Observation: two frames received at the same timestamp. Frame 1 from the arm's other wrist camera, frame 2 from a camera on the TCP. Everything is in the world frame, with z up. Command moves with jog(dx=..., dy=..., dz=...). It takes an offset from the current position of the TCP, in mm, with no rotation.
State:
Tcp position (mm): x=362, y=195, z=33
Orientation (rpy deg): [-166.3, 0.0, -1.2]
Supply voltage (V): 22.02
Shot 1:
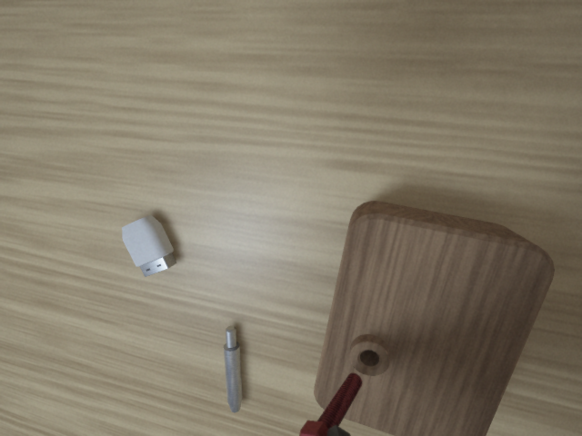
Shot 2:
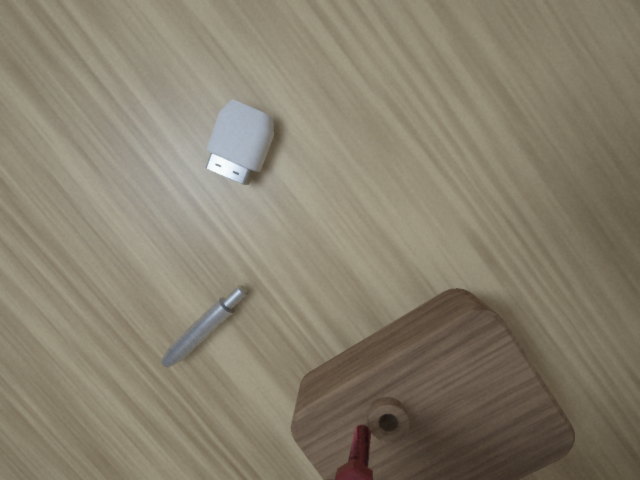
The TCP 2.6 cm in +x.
jog(dx=26, dy=0, dz=0)

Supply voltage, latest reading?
22.02 V
